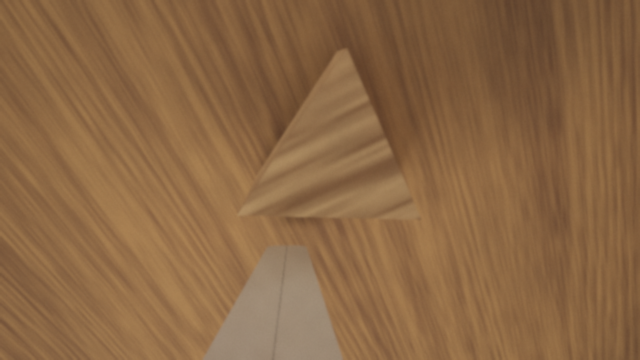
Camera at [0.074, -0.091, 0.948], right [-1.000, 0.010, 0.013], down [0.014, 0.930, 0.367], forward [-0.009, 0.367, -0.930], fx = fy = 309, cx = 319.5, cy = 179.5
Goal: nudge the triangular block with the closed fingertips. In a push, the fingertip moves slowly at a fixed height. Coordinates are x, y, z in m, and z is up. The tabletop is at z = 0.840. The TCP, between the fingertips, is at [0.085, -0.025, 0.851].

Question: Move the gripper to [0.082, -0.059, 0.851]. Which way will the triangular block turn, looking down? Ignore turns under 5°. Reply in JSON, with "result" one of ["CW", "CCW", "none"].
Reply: {"result": "CW"}
